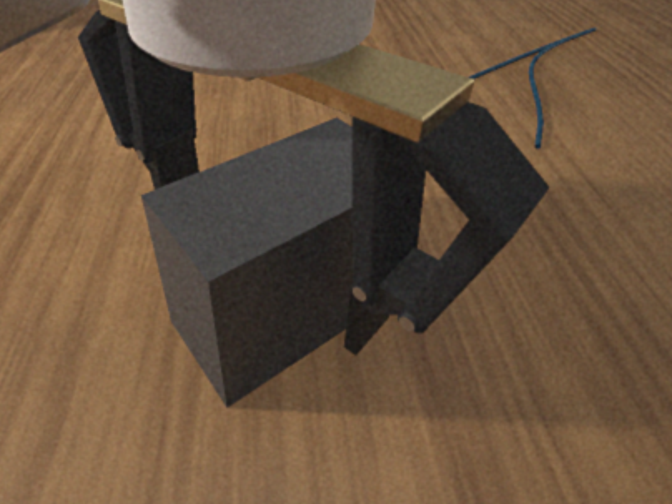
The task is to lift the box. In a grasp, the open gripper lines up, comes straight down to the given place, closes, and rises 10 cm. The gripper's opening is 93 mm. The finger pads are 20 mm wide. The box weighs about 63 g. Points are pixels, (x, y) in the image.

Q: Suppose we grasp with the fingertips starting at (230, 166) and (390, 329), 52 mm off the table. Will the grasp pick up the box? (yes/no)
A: yes
